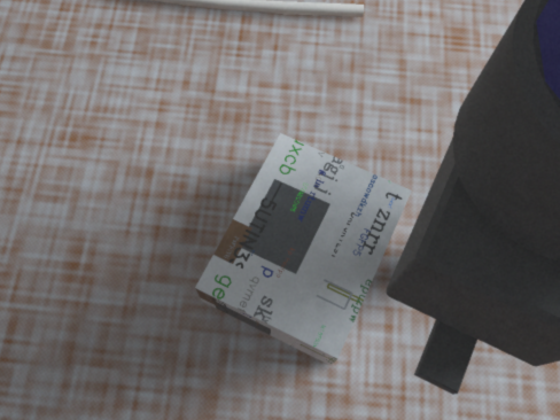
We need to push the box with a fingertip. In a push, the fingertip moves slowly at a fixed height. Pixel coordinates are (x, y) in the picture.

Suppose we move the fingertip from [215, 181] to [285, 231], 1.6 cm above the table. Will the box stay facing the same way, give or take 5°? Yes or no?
Yes
